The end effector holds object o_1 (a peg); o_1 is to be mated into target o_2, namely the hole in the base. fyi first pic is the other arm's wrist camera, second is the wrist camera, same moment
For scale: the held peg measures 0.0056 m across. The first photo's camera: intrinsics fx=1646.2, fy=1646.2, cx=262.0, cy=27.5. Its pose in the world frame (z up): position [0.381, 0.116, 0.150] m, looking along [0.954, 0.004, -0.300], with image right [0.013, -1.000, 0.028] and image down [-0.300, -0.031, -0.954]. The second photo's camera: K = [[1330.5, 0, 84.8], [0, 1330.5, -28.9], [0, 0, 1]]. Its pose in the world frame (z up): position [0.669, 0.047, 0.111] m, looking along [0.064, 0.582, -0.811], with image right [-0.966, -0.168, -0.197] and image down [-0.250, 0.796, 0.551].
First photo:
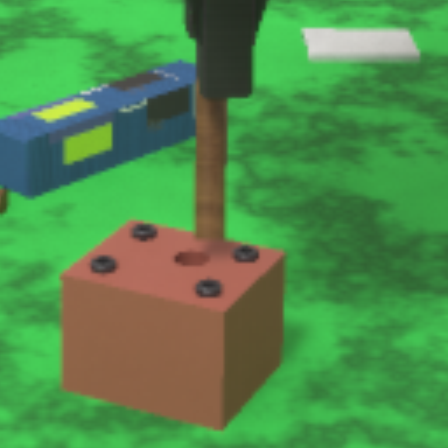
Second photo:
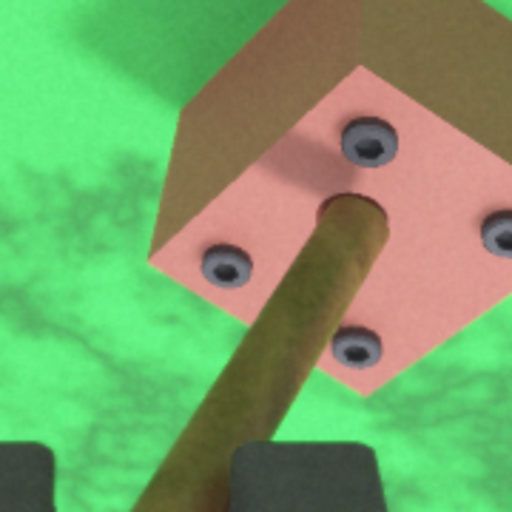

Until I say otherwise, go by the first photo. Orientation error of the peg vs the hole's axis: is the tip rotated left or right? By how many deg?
Right, 0.4°
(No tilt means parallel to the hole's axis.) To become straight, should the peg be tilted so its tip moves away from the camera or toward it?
It should be tilted so its tip moves away from the camera.
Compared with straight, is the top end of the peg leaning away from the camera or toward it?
Away
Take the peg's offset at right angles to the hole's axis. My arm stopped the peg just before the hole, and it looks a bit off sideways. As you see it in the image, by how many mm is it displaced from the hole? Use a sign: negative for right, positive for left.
-3.2 mm
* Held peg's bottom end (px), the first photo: (210, 239)
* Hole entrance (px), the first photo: (191, 258)
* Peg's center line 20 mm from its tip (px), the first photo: (211, 126)
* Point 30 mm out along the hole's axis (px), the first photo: (194, 100)
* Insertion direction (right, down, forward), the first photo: [-0.03, 0.95, 0.30]
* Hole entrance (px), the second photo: (351, 219)
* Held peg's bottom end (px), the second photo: (357, 224)
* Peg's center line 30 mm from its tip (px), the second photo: (198, 482)
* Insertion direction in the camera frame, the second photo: [0.20, -0.55, 0.81]
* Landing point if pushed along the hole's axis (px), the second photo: (359, 193)
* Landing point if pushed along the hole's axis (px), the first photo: (209, 258)
